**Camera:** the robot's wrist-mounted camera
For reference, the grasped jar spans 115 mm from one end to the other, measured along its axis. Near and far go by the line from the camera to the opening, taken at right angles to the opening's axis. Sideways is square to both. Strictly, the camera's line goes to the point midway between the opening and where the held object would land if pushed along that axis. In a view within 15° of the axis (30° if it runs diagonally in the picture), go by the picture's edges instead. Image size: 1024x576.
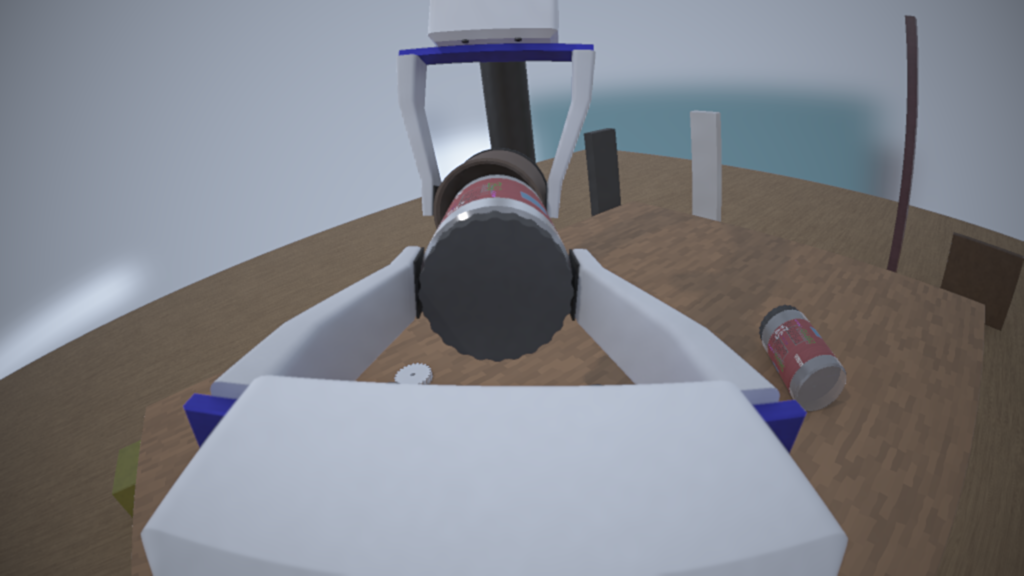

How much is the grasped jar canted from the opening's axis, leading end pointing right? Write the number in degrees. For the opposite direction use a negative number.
-6
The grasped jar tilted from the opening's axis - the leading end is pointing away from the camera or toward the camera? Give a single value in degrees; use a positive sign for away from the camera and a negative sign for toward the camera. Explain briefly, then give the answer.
Leading end at x=497, y=223
50 mm back along its center line: x=496, y=245
If it were straight, that would be at x=483, y=248
The difference has a component of 9.2 px toward the camera
At about 1.88 px/mm, that's 9.2 / 1.88 = 4.9 mm
Its tail end leans asin(4.9 / 50) = 6° that way, so its leading end points away from the camera
So: 6
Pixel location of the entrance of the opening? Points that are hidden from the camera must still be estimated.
x=487, y=214
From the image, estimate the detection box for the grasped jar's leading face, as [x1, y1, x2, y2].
[451, 178, 542, 266]
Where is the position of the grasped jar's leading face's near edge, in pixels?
x=521, y=184
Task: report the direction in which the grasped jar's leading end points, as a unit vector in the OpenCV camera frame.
[-0.03, -0.36, 0.93]
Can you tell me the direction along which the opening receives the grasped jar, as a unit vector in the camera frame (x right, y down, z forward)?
[0.11, -0.39, 0.92]
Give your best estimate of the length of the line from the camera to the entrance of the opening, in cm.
28.3 cm
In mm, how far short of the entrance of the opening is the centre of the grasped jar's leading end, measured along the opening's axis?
10.4 mm
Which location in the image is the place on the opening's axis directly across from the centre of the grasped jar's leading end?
x=485, y=217
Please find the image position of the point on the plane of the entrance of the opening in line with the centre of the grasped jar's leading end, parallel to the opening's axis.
x=499, y=219
